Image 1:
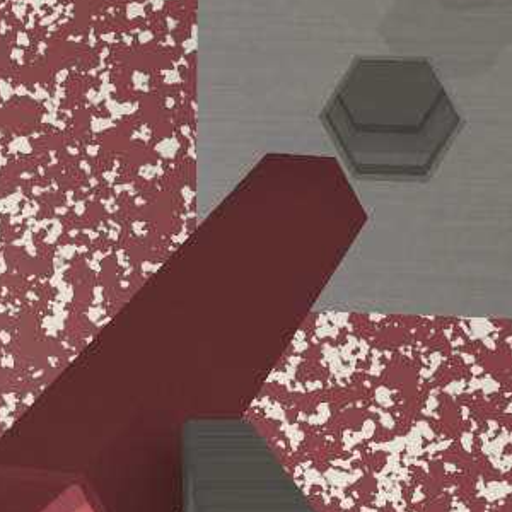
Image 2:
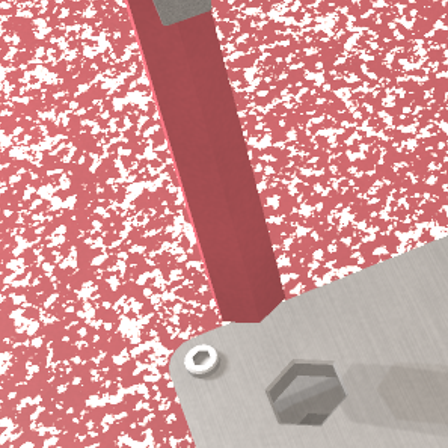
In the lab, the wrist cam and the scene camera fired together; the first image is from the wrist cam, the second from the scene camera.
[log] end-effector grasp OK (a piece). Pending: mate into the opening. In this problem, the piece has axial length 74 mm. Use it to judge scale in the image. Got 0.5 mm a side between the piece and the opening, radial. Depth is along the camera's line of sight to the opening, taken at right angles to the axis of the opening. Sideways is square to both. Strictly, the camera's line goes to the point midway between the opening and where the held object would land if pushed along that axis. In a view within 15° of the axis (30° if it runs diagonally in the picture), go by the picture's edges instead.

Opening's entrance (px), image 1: [392, 118]
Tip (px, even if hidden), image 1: [301, 211]
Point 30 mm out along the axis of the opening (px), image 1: [400, 206]
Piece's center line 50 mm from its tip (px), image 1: [150, 408]
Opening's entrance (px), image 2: [306, 392]
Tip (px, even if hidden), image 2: [249, 299]
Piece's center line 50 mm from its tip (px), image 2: [181, 54]
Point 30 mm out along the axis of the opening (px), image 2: [279, 288]
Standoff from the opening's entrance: 18.8 mm
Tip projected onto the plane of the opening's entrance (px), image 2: [268, 363]
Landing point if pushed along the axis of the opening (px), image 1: [305, 156]
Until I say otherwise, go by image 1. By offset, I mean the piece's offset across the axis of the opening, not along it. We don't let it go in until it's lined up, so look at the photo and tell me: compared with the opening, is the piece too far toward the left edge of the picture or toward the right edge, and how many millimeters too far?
Toward the left edge, 8.0 mm
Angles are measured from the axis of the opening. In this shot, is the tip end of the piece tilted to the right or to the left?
It's tilted to the right.
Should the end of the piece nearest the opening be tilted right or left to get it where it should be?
left
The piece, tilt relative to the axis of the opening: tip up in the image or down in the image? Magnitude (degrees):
Down, 1°
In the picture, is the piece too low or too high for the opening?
It's too low in the picture.
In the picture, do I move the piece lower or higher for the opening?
Move it higher in the picture.
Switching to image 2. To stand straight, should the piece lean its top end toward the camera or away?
toward
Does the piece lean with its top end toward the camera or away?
away
